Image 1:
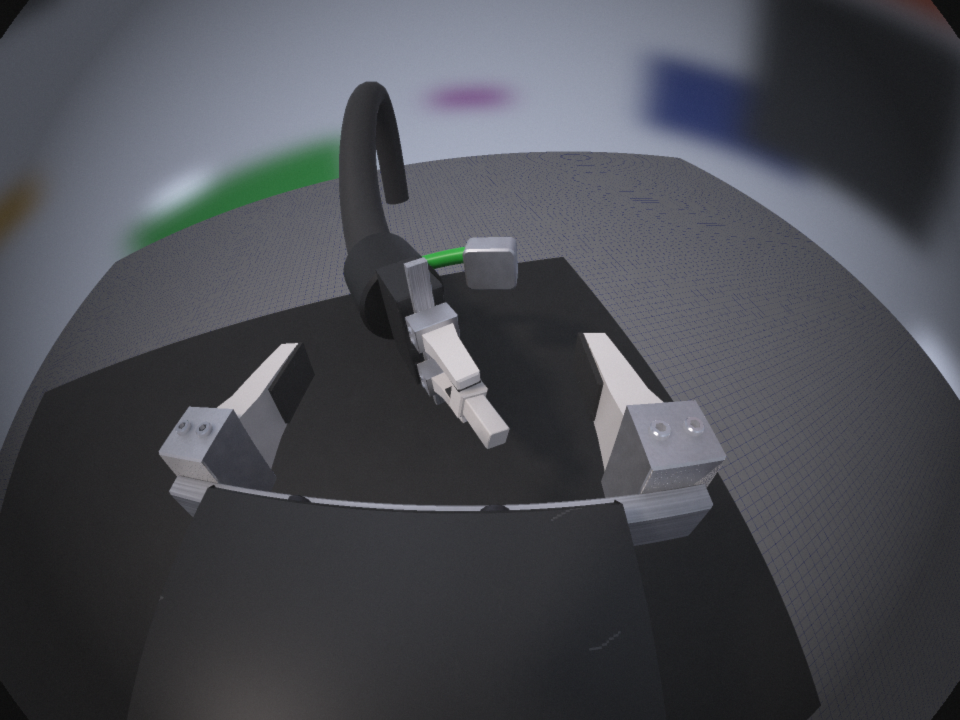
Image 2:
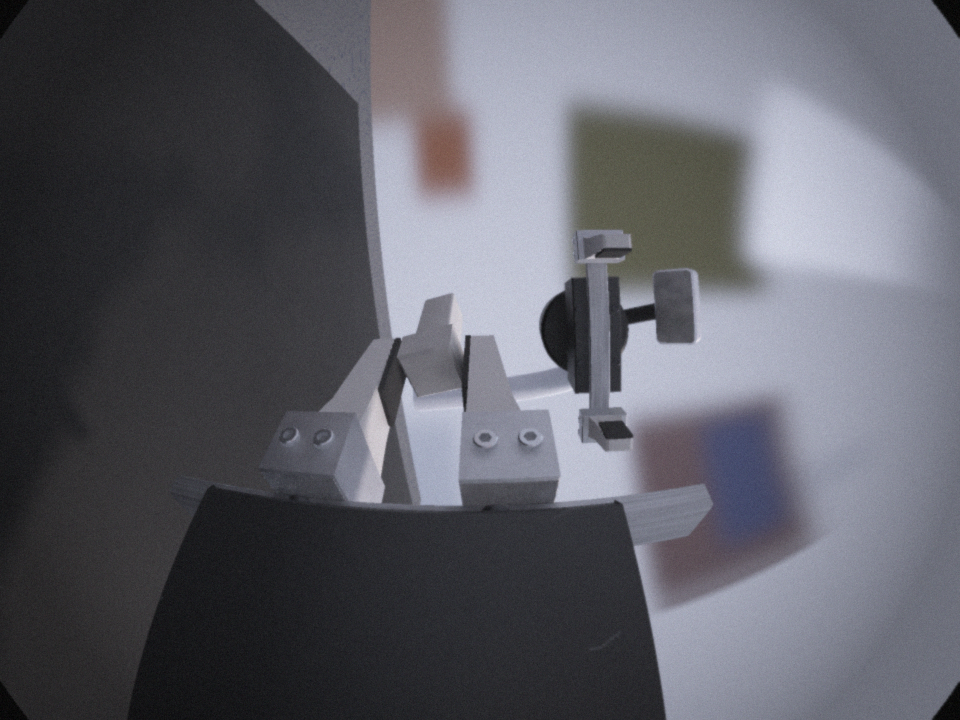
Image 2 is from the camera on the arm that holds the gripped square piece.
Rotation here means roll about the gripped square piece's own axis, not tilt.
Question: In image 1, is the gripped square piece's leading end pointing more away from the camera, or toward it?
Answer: toward
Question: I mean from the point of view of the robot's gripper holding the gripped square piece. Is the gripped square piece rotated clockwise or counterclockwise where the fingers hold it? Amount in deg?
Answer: 14 degrees counterclockwise
